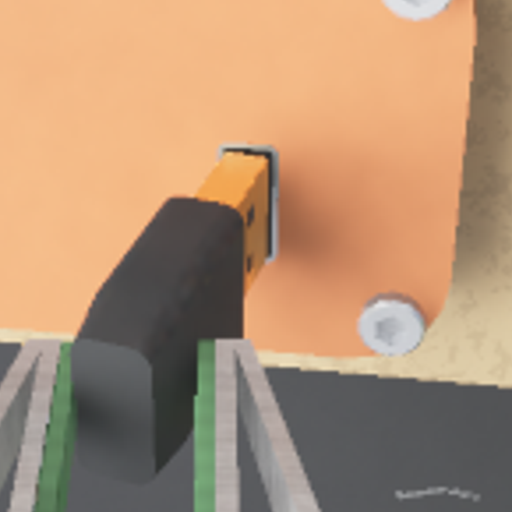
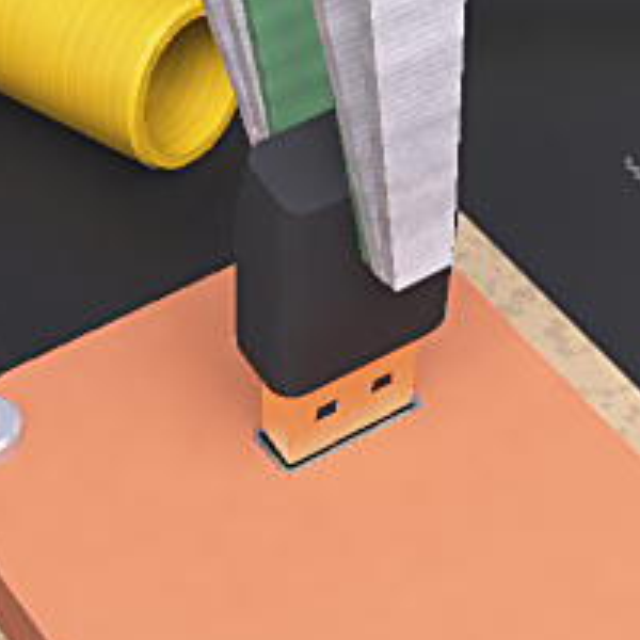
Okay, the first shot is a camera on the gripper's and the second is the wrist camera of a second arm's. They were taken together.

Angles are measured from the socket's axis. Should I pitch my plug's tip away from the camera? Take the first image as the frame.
Yes.
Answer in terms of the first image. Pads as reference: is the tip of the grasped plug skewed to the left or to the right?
Right
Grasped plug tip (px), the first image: [246, 206]
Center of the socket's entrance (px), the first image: [247, 203]
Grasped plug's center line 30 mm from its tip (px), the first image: [130, 386]
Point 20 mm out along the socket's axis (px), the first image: [218, 320]
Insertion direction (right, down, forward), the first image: [0.14, -0.49, 0.86]
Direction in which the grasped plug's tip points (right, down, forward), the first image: [0.33, -0.47, 0.82]
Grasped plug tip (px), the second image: [336, 414]
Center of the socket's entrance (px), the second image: [337, 419]
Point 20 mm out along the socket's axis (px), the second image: [316, 239]
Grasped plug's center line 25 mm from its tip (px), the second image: [347, 225]
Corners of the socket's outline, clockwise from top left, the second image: [256, 433], [384, 369], [417, 405], [288, 471]
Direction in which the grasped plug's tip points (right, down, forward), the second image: [-0.12, 0.44, 0.89]
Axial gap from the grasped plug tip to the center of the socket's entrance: 0.6 mm
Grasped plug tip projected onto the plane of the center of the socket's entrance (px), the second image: [337, 419]
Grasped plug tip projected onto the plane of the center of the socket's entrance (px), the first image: [247, 203]
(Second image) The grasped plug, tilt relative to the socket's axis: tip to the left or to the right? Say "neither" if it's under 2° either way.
Left
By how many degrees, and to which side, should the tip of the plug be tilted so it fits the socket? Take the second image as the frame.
5° to the right
